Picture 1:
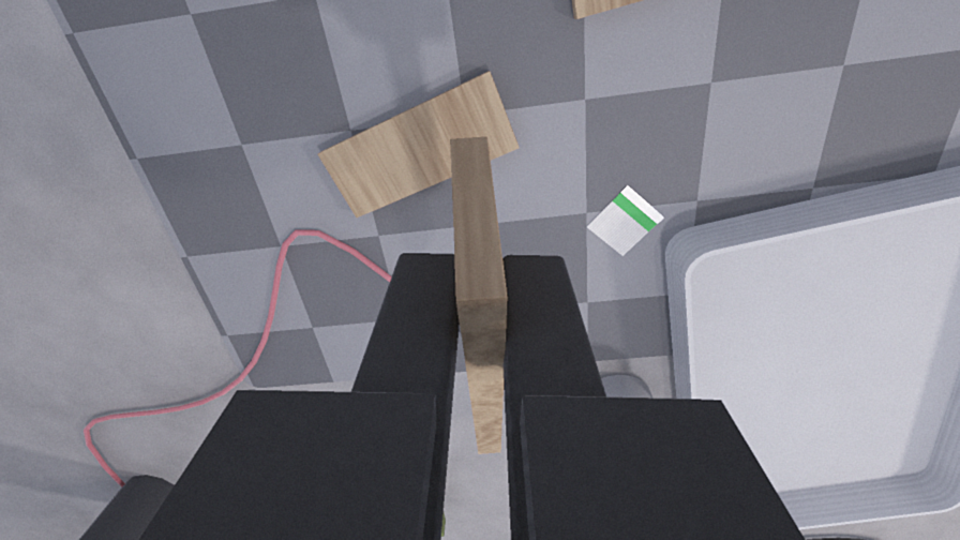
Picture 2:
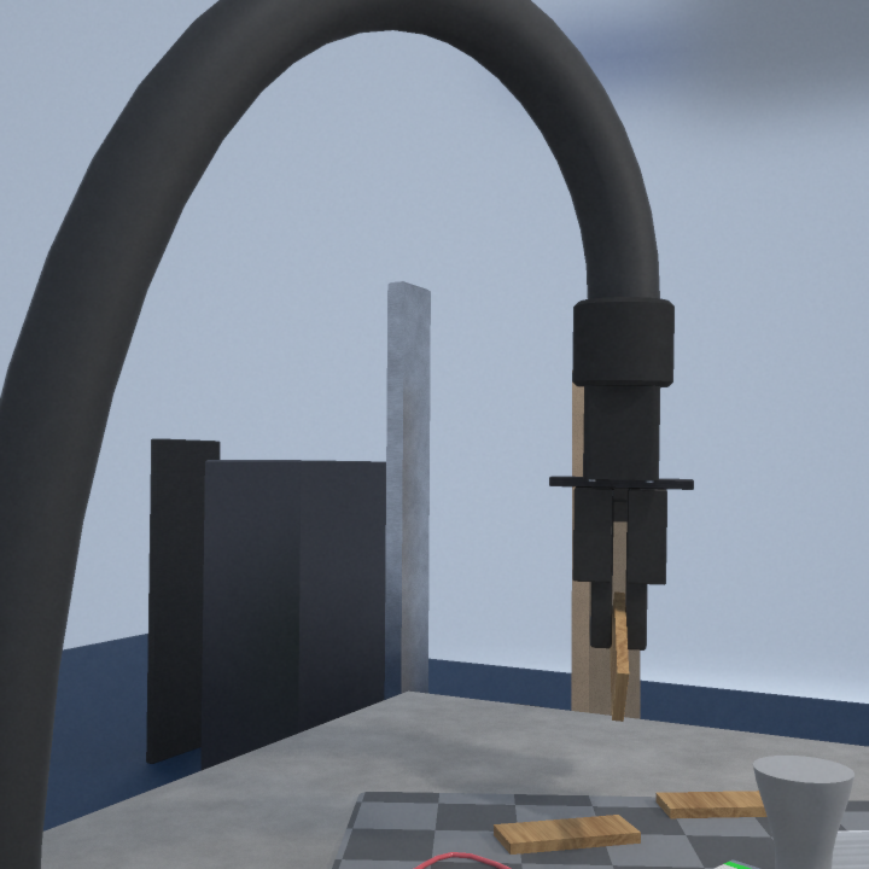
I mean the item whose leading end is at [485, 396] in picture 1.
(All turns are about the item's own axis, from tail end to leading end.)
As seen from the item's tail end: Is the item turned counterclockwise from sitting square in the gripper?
Yes

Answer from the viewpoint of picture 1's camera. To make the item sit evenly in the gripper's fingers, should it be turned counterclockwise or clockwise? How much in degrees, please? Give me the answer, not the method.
Clockwise, 5°

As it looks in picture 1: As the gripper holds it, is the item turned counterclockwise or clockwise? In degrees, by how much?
Counterclockwise, 5°

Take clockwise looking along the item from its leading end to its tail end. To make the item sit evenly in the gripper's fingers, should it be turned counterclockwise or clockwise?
Counterclockwise

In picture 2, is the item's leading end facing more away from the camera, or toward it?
Toward
